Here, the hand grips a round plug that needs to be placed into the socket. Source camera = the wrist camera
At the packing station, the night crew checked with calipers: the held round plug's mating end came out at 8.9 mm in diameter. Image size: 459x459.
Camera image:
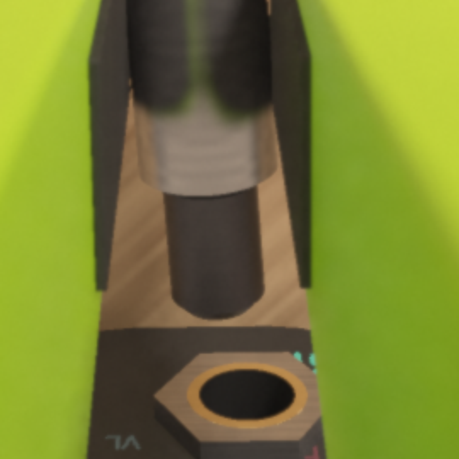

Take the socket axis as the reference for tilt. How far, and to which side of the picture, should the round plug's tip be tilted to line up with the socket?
3° to the left
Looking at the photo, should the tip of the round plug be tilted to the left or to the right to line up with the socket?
To the left.
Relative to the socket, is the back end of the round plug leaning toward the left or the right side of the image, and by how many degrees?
Toward the left side, 3 degrees
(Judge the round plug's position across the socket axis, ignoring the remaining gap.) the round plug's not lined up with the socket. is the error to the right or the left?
to the left
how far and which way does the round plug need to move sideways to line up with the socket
2.6 mm right
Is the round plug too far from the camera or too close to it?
Too close to the camera, by 1.0 mm.
